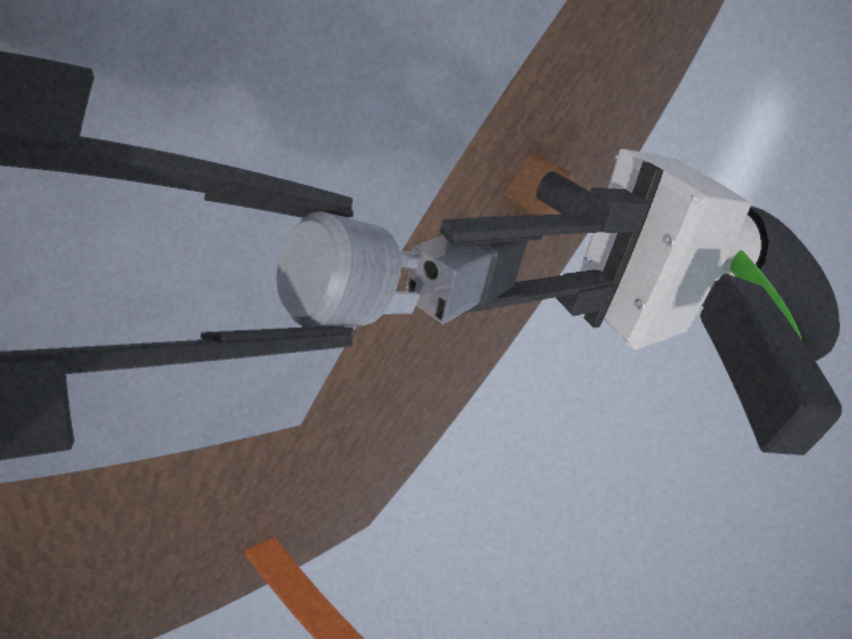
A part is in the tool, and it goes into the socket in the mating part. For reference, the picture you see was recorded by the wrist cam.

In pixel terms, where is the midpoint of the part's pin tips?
(406, 278)
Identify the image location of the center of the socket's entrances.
(427, 286)
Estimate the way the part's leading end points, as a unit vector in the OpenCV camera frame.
[0.55, -0.02, 0.84]
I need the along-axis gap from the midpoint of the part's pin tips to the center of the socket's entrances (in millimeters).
6.1
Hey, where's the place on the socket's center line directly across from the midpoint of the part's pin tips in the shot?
(414, 292)
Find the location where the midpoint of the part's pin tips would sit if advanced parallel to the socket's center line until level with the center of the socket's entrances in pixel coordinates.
(420, 272)
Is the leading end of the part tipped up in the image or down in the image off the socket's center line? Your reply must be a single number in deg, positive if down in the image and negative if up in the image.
17
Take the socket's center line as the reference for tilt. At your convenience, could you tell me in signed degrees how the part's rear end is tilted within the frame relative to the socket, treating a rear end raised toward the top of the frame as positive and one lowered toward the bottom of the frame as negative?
+17°
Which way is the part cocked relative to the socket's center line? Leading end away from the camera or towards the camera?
away
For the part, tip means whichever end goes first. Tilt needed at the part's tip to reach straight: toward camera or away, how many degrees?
Toward, 19°
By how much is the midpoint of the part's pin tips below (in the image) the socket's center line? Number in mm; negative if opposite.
-4.9
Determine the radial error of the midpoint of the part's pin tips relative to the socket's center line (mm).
4.9
